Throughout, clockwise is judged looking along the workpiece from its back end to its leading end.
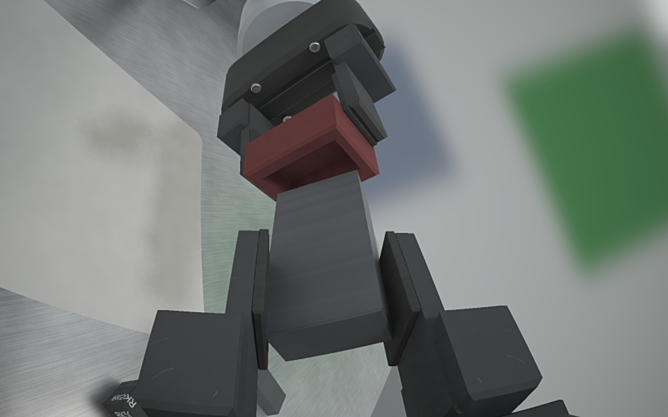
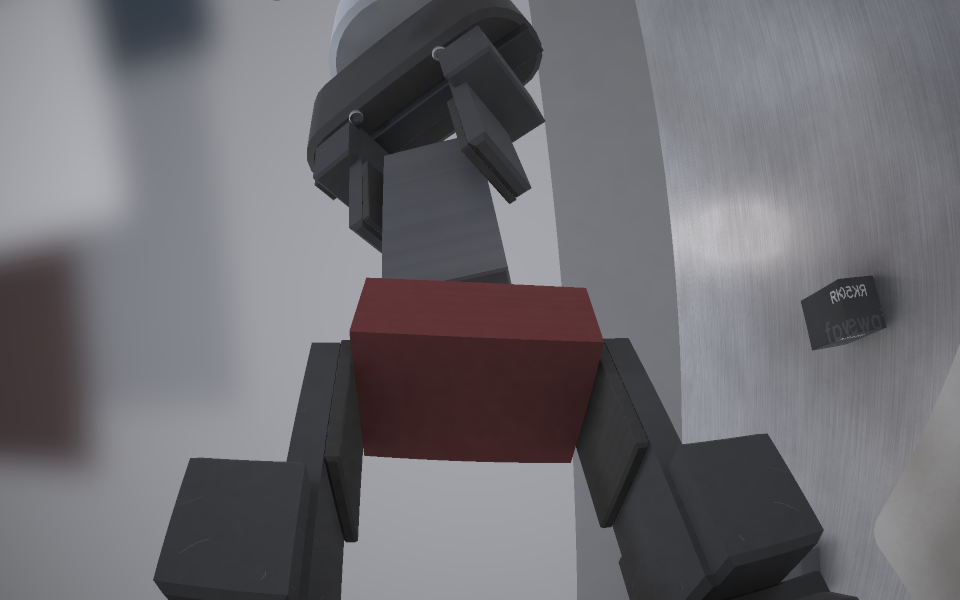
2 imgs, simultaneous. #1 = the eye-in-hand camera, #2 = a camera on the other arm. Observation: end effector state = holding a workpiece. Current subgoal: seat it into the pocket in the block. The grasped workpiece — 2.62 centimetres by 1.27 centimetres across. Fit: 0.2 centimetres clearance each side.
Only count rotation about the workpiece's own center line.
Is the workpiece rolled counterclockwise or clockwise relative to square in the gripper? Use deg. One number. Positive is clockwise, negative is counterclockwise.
-24
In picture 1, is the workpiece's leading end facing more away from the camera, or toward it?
away
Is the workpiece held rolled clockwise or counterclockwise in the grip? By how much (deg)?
counterclockwise, 24 deg
